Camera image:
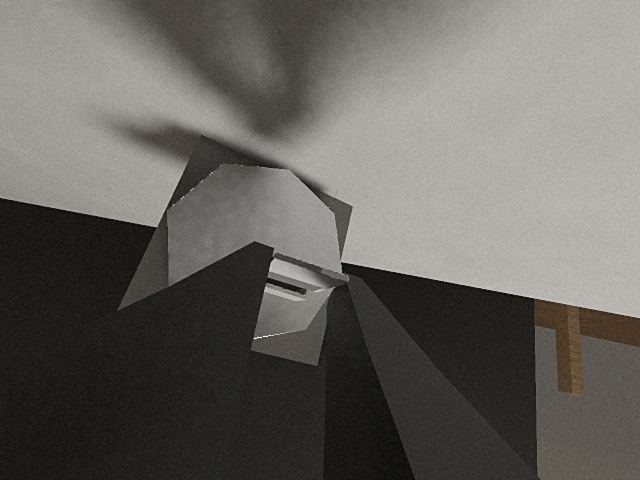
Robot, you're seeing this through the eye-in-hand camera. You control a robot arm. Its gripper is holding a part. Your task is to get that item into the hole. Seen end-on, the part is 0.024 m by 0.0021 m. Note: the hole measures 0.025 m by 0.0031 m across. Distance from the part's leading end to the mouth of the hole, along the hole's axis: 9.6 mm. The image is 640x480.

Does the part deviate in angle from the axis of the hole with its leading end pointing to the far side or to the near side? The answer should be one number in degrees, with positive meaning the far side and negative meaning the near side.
7
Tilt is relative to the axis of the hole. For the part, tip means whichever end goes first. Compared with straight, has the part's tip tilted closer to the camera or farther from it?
Farther from the camera.
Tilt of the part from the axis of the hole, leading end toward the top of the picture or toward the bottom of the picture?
Down
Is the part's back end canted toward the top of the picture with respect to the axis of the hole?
Yes
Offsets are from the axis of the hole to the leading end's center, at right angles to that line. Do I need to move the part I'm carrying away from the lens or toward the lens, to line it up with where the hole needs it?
I need to move it toward the lens.
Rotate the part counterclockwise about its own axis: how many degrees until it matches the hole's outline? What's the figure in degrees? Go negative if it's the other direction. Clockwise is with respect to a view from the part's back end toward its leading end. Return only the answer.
0
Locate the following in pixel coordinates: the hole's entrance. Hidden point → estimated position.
(279, 282)
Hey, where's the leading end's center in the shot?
(289, 281)
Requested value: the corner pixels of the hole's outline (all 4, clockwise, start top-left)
(252, 269), (306, 288), (304, 294), (250, 277)
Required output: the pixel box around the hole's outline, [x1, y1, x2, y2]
[250, 269, 306, 294]
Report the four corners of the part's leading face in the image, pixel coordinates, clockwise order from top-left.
(261, 269), (317, 287), (316, 292), (259, 274)
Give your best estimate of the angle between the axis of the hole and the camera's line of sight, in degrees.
19
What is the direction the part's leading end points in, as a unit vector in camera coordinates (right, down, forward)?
[-0.32, 0.26, 0.91]
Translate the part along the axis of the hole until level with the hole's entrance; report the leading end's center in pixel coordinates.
(281, 283)
